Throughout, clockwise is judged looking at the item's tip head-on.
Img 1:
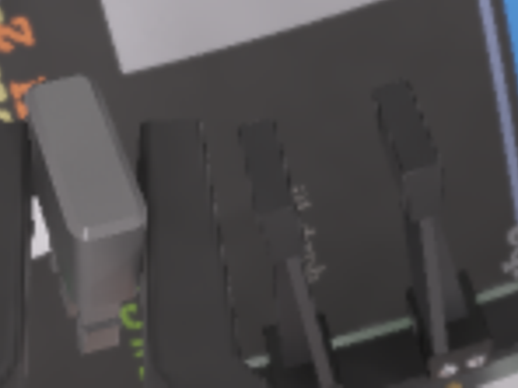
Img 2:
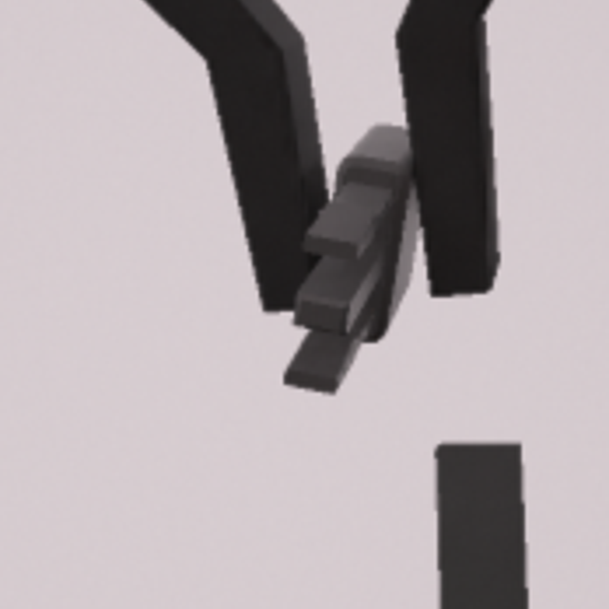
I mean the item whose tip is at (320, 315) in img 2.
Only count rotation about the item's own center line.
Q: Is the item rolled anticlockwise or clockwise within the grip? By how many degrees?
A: 16.7° clockwise
